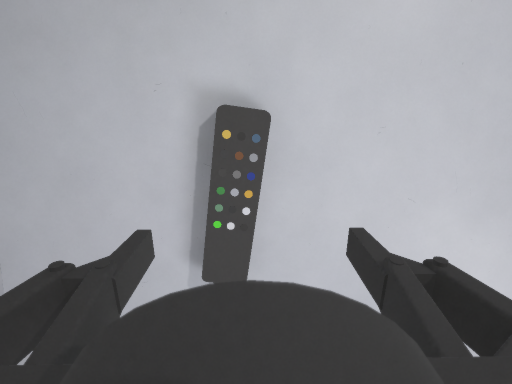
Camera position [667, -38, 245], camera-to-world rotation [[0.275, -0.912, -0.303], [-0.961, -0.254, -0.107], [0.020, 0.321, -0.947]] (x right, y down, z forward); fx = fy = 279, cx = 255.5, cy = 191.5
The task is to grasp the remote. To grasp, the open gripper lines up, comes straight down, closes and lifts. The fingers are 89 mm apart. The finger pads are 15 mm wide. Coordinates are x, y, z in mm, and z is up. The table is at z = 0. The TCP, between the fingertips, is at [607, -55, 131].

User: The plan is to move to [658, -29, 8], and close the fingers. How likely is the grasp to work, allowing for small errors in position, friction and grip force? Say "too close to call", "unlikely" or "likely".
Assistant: too close to call
